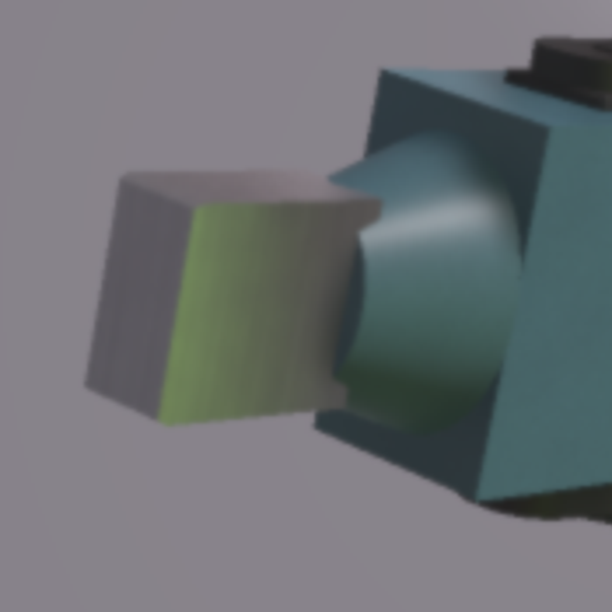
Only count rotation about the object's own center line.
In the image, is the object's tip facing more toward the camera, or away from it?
Toward
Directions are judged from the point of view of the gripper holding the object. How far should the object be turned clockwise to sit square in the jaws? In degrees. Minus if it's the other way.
2
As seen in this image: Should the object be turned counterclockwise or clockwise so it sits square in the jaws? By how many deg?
2° counterclockwise
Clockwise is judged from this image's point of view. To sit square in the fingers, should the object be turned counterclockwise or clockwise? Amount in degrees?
2° counterclockwise
